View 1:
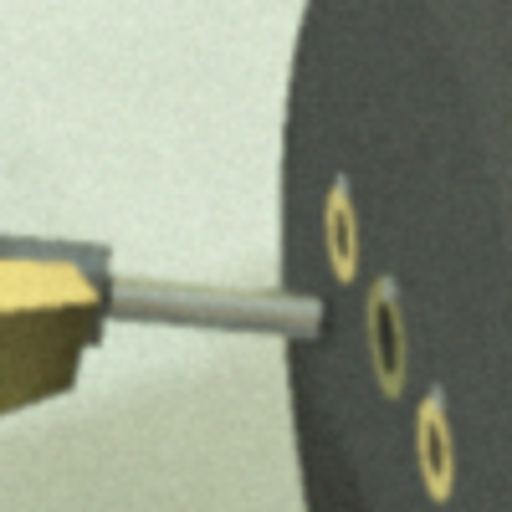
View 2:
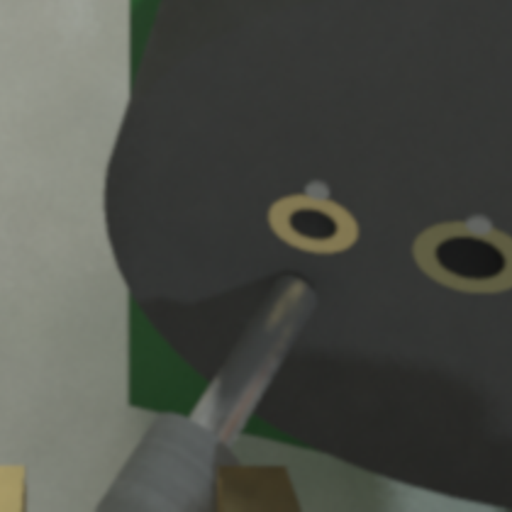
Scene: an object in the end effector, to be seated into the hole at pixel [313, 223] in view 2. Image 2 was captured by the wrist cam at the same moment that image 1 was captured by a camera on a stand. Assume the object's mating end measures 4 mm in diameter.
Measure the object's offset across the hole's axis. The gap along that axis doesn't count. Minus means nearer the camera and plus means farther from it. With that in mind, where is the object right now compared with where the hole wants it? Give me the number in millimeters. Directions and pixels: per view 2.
+9 mm
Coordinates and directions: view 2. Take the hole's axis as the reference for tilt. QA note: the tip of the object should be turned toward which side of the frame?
Left
